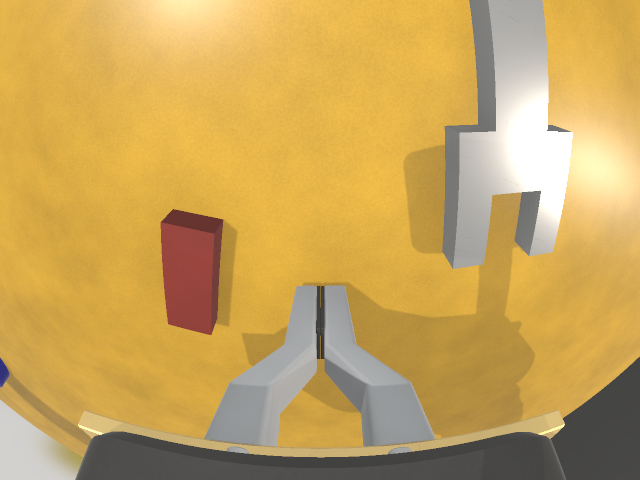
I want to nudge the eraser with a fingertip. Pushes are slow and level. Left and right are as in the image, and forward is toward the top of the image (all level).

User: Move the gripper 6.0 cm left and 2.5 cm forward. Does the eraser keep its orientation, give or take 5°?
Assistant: No.

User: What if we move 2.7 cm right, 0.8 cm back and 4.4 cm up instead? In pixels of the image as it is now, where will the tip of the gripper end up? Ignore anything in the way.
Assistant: [403, 404]

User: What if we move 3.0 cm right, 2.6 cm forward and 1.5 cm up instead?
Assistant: [412, 270]

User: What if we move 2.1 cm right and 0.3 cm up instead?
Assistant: [373, 306]
